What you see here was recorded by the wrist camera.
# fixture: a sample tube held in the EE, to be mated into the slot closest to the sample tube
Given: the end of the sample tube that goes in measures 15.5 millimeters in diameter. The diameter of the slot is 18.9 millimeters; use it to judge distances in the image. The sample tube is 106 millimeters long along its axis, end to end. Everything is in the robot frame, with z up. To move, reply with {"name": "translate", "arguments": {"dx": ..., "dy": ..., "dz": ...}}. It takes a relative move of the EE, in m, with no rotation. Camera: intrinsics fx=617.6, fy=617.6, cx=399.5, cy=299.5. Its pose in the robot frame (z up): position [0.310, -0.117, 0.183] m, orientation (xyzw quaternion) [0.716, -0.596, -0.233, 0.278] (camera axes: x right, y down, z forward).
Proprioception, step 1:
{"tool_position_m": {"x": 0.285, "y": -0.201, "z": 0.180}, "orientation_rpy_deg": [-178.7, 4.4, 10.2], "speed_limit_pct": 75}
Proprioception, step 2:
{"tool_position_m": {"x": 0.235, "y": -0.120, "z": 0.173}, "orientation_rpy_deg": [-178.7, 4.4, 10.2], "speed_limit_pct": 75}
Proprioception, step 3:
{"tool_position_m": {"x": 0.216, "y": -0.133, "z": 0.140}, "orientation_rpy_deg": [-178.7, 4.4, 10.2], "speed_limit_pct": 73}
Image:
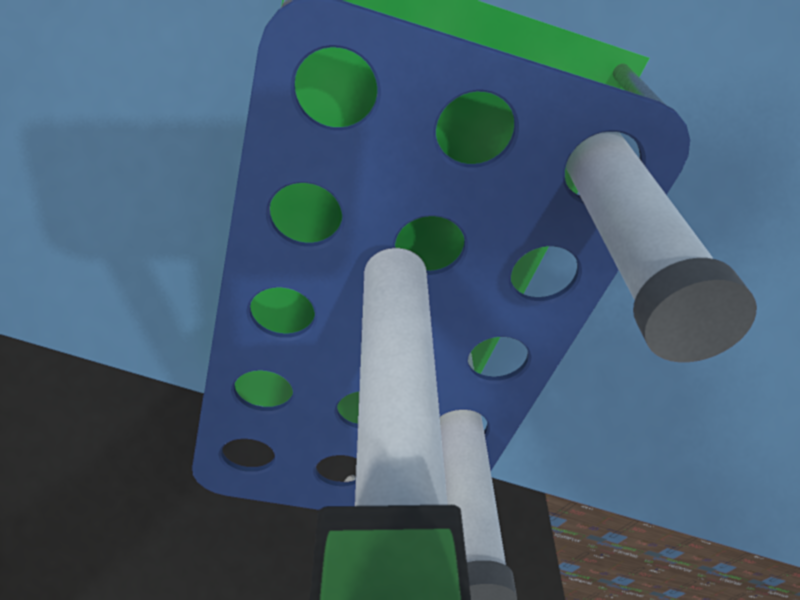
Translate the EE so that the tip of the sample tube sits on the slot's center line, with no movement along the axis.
{"name": "translate", "arguments": {"dx": 0.001, "dy": -0.009, "dz": 0.000}}

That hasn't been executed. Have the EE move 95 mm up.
{"name": "translate", "arguments": {"dx": 0.000, "dy": 0.000, "dz": 0.095}}
